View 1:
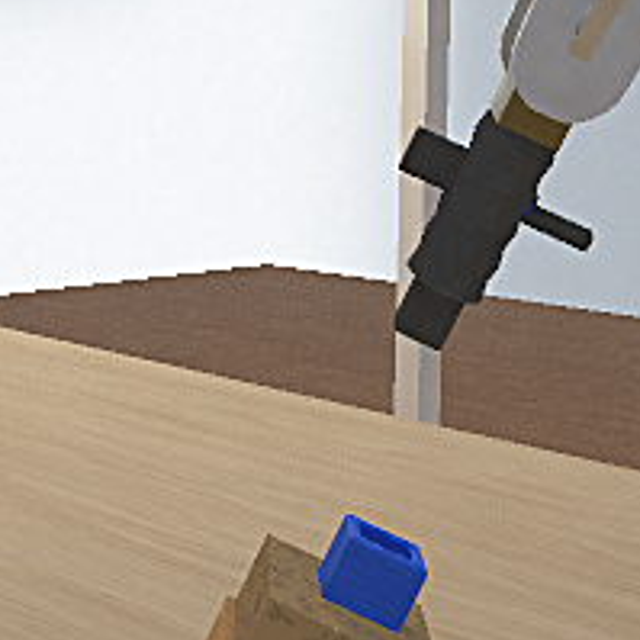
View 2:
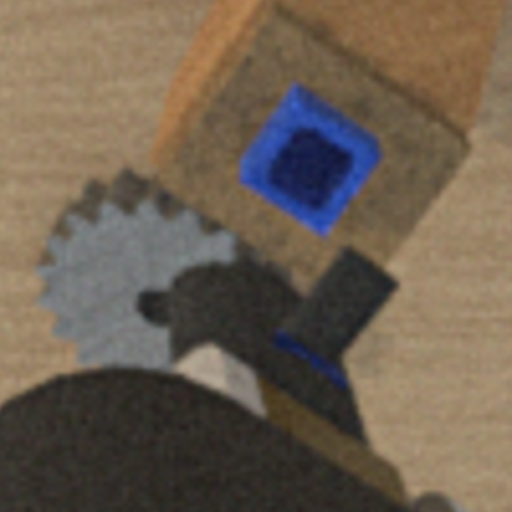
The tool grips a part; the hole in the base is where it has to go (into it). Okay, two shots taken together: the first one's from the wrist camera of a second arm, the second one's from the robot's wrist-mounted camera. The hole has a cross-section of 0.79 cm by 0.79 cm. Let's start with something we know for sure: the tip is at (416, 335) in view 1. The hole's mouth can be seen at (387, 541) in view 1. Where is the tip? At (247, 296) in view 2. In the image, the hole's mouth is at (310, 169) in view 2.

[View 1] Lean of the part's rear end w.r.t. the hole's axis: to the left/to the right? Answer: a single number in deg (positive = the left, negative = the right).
-1

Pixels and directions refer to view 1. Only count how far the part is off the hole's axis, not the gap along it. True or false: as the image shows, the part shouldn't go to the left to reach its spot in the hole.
True

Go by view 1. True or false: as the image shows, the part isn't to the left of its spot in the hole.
False

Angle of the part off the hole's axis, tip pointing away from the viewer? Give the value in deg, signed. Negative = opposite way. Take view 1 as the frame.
7

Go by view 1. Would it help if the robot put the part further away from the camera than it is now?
No

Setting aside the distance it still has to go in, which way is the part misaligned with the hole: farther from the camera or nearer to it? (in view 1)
Farther
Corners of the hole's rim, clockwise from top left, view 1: (359, 520), (410, 544), (415, 562), (363, 537)
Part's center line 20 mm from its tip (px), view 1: (482, 206)
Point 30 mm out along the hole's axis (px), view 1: (483, 348)
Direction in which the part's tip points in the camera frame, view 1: [-0.39, 0.88, 0.26]
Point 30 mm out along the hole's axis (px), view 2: (319, 249)
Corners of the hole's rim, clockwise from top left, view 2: (301, 121), (360, 161), (319, 216), (261, 178)
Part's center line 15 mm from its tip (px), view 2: (261, 362)
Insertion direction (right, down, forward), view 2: [0.10, -0.43, 0.90]
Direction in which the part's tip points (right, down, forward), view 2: [0.00, -0.49, 0.87]
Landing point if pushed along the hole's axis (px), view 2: (249, 217)
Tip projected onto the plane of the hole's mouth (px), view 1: (330, 510)

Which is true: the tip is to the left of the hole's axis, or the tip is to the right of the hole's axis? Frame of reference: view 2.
Left

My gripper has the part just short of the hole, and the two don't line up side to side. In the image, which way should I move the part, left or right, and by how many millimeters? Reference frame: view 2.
Right, 7.1 mm
